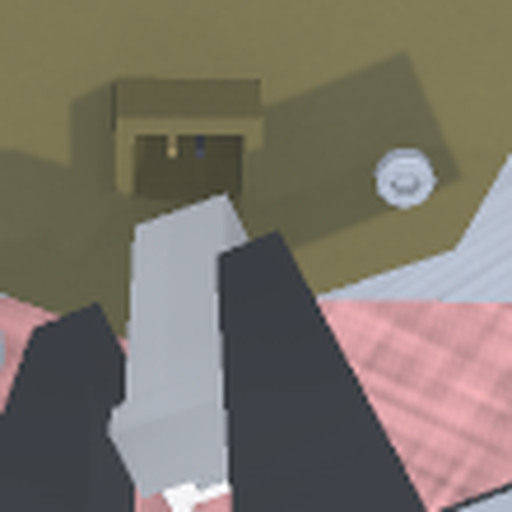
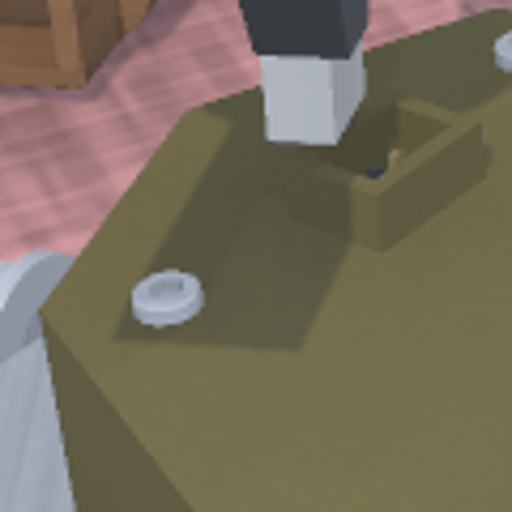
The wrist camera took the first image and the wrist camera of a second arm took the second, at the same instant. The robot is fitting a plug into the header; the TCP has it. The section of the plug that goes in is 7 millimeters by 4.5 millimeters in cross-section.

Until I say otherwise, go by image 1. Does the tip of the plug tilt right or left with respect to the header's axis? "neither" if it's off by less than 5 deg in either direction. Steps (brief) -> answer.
Tip at (192, 232)
10 mm back along its center line: (191, 343)
If it were straight, that would be at (199, 342)
The difference has a component of 7.7 px left
At about 15.33 px/mm, that's 7.7 / 15.33 = 0.5 mm
Its rear end leans asin(0.5 / 10) = 3° that way, so its tip points right
So: neither

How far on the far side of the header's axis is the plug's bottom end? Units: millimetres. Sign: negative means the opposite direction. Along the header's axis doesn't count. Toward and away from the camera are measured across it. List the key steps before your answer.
Image 1: tip at (192, 232), header at (187, 167)
Image 2: tip at (317, 119), header at (382, 141)
Let g be the gap along the axis, d the offset away from image 1's camera, and s the offset to the right in image 1
s ≈ 0.1 mm
In image 1 it looks 4.2 mm out along the axis: 0.62 g + 0.78 d = 4.2
In image 2 it looks -4.0 mm across the axis (right is positive): -0.78 d - 0.62 s = -4.0
Solving: g = 0.4 mm, d = 5.0 mm
So: 5.0

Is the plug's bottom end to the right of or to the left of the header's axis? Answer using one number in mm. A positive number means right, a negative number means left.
0.1

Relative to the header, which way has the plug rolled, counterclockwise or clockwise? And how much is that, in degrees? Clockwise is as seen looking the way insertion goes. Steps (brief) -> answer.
Across its tip, its midline runs from (147, 248) to (238, 215)
Matched to the header, that would run from (143, 229) to (241, 234)
So it's rolled about 26° counterclockwise
So: counterclockwise, 26 deg

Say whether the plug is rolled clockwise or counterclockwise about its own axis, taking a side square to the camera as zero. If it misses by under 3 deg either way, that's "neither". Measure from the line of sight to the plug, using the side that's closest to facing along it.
counterclockwise

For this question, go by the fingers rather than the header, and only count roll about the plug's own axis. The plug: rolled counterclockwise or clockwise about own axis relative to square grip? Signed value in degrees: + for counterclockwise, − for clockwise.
0
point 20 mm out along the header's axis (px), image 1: (200, 399)
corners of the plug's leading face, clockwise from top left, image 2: (299, 92), (365, 96), (336, 148), (268, 143)
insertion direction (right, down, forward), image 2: [0.01, 0.89, 0.46]
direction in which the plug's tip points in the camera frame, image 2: [-0.02, 0.91, 0.42]
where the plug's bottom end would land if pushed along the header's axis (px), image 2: (318, 124)
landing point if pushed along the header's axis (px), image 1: (192, 228)
